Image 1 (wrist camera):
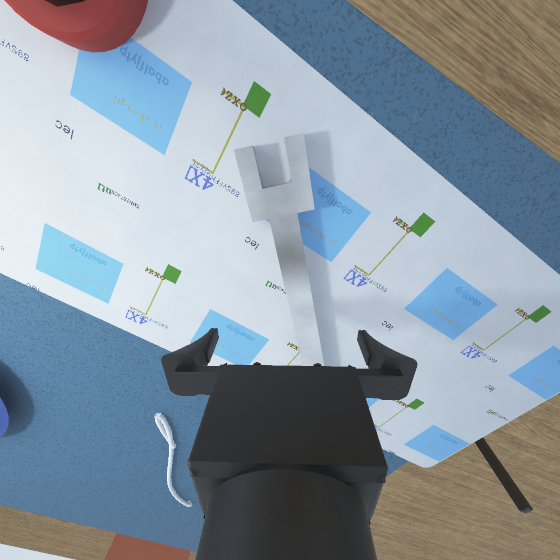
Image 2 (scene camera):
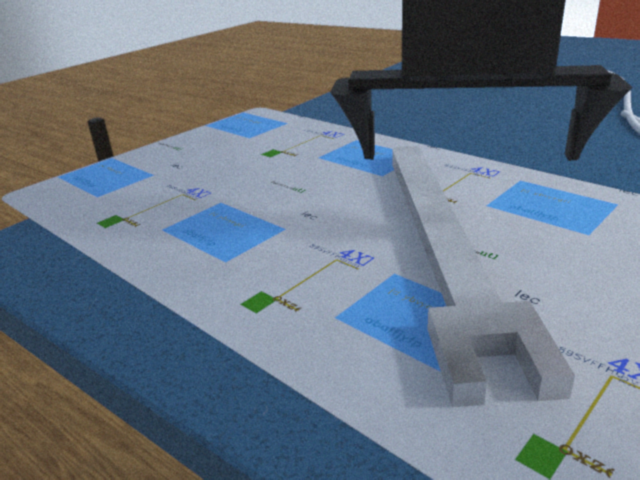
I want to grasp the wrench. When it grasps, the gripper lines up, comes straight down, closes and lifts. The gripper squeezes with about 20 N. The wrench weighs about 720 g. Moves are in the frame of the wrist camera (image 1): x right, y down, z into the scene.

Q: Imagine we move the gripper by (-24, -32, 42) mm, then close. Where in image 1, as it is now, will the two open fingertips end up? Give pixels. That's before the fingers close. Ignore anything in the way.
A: (203, 289) and (316, 290)

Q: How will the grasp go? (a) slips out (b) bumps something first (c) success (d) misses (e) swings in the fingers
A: c
